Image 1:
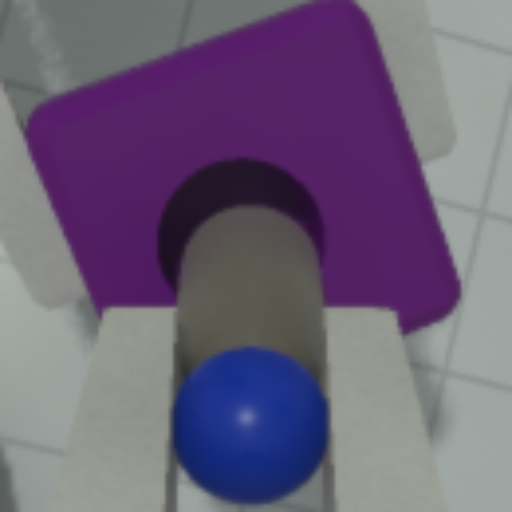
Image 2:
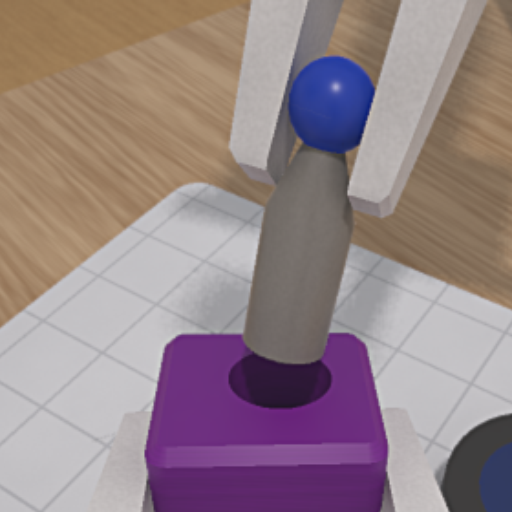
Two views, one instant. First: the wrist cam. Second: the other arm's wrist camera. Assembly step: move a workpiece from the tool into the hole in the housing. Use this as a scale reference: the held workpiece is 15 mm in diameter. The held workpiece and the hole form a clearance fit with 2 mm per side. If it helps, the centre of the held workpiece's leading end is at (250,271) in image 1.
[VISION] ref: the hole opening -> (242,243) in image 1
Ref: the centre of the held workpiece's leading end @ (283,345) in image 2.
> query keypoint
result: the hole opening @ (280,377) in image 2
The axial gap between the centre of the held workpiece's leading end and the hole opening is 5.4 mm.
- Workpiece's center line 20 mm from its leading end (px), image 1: (250,338)
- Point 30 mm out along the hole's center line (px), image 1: (284,287)
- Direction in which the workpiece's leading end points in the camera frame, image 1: [-0.09, -0.40, 0.91]
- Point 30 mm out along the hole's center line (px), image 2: (279,219)
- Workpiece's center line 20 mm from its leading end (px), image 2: (305,238)
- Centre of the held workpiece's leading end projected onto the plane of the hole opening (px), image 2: (283,370)
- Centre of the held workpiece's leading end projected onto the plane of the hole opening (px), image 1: (244,263)

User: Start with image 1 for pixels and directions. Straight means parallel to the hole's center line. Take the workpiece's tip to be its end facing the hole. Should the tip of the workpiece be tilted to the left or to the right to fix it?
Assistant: The tip should be tilted to the left.

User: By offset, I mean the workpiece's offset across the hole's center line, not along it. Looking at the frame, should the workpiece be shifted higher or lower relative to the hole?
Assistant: Higher

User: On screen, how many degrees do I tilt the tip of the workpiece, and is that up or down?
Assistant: 10°, down

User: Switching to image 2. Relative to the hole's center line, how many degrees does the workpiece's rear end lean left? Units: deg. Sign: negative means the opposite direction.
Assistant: -11

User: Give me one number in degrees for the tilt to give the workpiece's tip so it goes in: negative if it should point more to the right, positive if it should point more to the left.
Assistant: -11°
